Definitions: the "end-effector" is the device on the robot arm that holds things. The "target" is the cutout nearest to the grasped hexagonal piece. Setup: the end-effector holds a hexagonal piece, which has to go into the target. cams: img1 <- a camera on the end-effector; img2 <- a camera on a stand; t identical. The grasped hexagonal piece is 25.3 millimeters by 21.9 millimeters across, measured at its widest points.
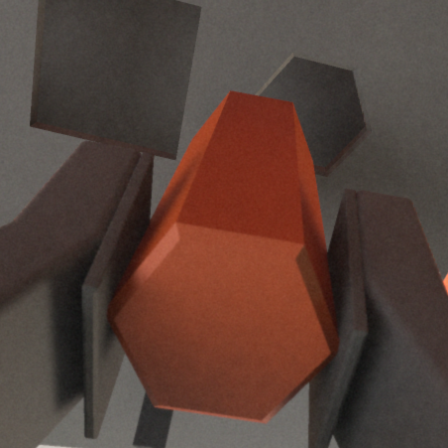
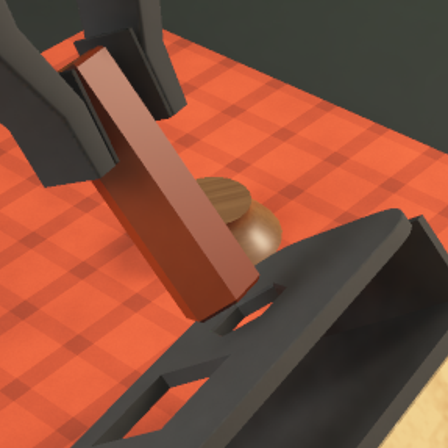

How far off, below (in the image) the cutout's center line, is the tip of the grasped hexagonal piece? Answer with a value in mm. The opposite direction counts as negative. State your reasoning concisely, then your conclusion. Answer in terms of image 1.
Leading end at [253, 148], cutout at [310, 117]
Gap along the axis ≈ 9.2 mm
Pushed straight in, it lands at [254, 138]
Its miss has a component of 21.4 px toward the bottom of the picture
Scale that way ≈ 4.61 px/mm
Offset = 21.4 / 4.61 = 4.6 mm
Answer: +4.6
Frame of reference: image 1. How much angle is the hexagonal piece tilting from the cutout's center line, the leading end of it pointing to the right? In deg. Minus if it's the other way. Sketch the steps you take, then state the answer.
Leading end at [253, 148]
50 mm back along its center line: [239, 234]
If it were straight, that would be at [239, 234]
The difference has a component of 0.0 px to the right
At about 7.06 px/mm, that's 0.0 / 7.06 = 0.0 mm
Its rear end leans asin(0.0 / 50) = 0° that way
Answer: 0
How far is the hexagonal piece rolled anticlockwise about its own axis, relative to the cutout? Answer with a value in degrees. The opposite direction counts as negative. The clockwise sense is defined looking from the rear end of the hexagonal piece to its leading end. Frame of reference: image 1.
+3
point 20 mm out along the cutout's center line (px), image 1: [314, 138]
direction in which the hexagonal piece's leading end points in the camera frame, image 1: [0.00, -0.44, 0.90]
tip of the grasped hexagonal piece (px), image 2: [225, 300]
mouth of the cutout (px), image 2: [247, 309]
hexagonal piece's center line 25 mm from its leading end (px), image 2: [175, 228]
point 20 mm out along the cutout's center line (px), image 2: [210, 254]
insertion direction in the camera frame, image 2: [0.55, 0.82, 0.18]
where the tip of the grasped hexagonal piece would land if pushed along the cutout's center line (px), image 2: [243, 326]
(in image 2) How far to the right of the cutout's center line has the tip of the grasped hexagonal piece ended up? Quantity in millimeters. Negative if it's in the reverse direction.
-3.8
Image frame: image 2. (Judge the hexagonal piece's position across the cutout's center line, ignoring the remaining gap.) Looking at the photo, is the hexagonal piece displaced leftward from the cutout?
Yes
